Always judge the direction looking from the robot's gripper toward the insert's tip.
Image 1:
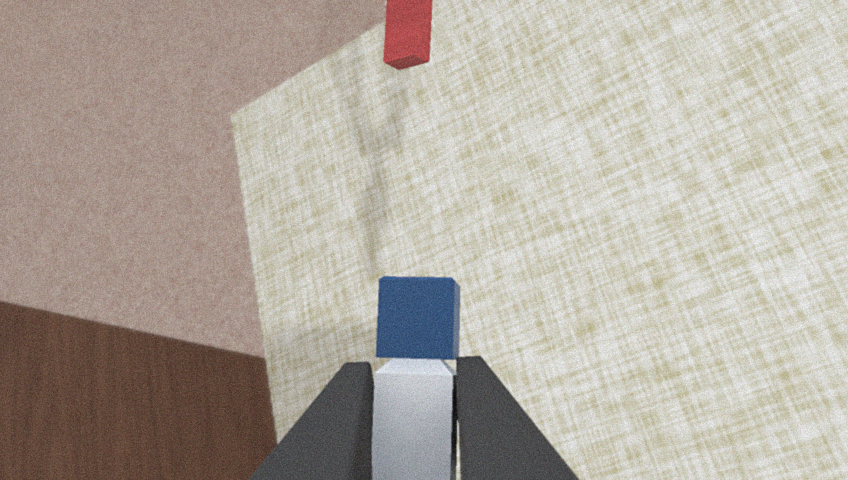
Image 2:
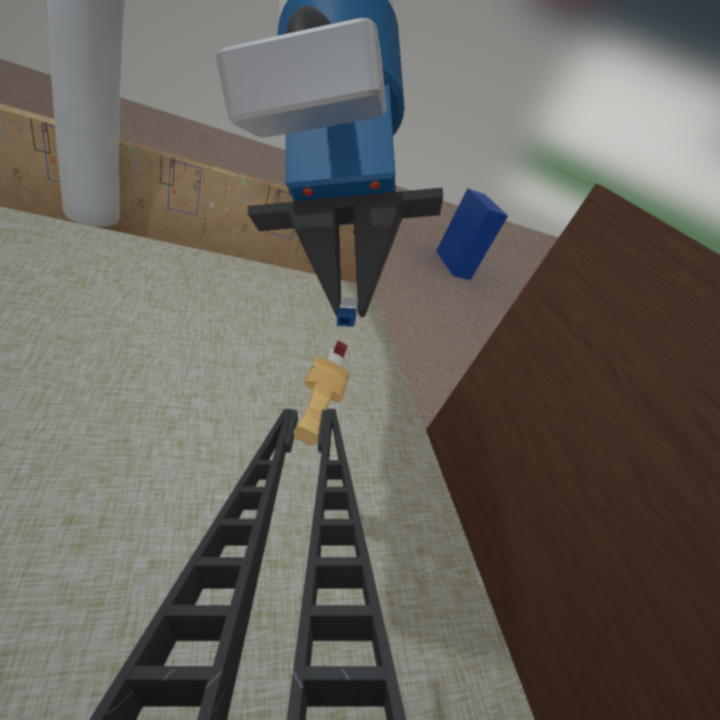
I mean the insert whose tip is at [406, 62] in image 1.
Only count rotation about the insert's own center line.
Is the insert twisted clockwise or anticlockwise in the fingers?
Clockwise
